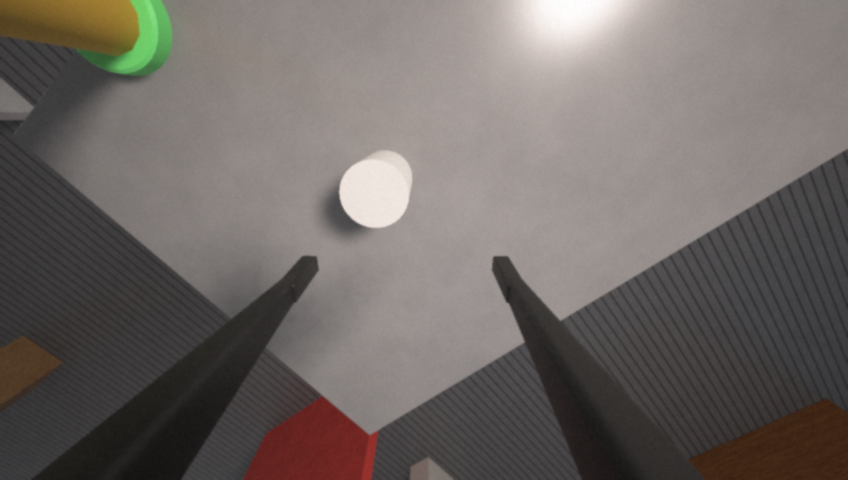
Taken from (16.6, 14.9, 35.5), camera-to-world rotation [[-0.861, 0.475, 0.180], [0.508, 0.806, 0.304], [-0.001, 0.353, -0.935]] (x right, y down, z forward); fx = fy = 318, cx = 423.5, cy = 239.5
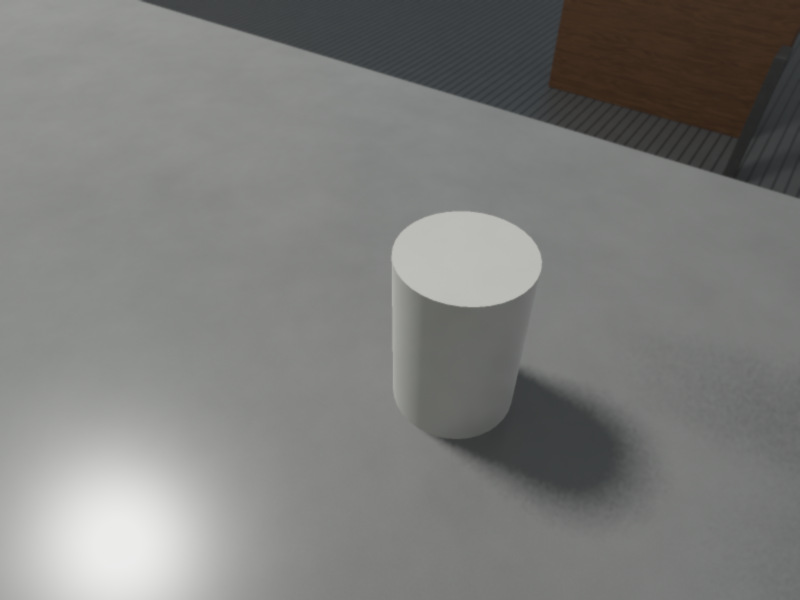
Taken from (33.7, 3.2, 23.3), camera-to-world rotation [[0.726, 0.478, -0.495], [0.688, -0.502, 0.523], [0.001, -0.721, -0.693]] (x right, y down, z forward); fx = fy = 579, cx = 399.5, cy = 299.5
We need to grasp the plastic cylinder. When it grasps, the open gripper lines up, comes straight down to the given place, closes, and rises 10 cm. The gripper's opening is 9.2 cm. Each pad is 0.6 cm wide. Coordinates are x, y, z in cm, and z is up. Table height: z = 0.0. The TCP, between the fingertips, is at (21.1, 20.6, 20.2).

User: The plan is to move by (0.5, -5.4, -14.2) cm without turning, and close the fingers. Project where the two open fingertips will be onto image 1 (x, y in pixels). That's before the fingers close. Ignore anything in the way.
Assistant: (326, 152) and (428, 152)

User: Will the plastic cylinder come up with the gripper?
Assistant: No
